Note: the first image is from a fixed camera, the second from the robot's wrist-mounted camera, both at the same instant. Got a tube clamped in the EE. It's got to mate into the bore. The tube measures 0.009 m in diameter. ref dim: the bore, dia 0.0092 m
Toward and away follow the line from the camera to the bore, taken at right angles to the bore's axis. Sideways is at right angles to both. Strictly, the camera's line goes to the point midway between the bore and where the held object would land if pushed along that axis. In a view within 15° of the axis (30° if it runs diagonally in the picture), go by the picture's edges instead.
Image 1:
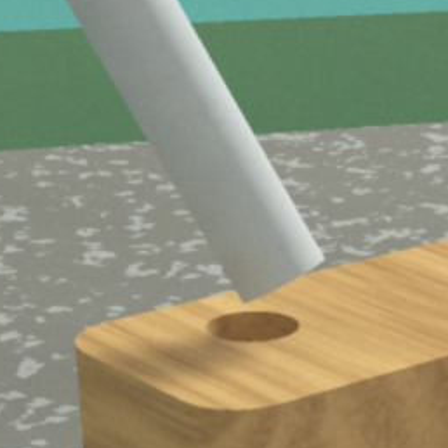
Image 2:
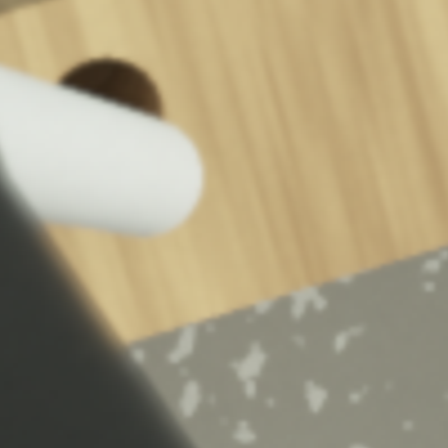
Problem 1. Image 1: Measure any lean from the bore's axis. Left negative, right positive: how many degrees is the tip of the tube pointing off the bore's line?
27.6°

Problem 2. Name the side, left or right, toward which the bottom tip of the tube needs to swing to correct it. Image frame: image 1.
left

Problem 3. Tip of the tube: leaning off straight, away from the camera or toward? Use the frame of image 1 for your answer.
Toward

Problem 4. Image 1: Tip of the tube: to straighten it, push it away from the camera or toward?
Away

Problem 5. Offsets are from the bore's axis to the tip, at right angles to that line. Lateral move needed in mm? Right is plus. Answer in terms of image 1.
-3.2 mm

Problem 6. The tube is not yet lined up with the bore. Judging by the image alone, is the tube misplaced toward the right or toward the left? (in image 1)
Toward the right

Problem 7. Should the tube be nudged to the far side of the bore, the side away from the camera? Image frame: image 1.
Yes
